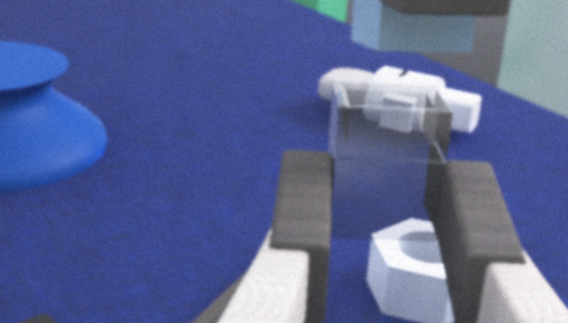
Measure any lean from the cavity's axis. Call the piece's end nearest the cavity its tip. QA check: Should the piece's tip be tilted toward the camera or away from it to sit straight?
The tip should be tilted 5° away from the camera.
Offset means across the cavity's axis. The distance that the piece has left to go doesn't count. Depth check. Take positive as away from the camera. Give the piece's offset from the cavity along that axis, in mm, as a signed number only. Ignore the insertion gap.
-37
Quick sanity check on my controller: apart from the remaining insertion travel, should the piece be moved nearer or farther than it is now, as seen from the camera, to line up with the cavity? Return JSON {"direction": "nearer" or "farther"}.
{"direction": "farther"}
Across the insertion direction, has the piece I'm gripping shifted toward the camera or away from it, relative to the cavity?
It has shifted toward the camera.
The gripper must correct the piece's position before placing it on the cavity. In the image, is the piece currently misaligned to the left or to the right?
To the right
